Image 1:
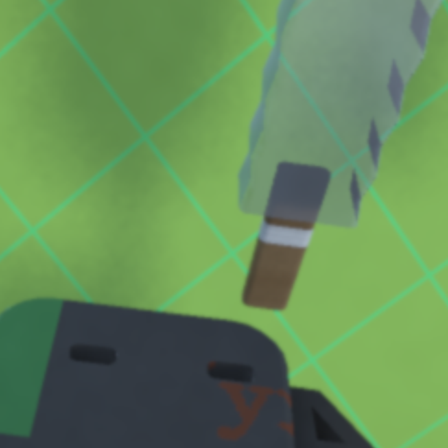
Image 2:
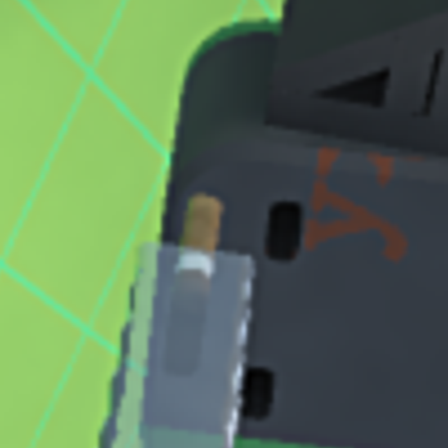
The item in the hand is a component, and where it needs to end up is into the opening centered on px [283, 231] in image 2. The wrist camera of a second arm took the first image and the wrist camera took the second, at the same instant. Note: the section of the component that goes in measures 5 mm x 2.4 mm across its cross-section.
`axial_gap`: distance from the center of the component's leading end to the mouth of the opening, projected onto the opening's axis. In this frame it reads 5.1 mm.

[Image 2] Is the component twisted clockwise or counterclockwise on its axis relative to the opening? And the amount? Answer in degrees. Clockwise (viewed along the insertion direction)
0 degrees
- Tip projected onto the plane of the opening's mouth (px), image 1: (253, 335)
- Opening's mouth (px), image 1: (230, 371)

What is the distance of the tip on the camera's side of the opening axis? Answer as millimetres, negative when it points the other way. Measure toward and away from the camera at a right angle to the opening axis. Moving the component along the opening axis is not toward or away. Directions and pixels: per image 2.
3.0

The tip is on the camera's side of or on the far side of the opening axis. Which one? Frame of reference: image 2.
Camera's side
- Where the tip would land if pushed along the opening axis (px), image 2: (206, 190)
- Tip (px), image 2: (202, 225)
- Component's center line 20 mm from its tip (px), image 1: (316, 132)

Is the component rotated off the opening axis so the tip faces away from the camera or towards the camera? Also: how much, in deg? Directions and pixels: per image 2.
Away, 1 degree
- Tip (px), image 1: (263, 302)
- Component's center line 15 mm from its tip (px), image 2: (184, 335)
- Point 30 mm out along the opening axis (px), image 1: (302, 111)

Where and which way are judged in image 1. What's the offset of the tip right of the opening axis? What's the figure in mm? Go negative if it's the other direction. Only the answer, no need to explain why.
1.3

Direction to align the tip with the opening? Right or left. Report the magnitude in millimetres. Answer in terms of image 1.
Left, 1.3 mm
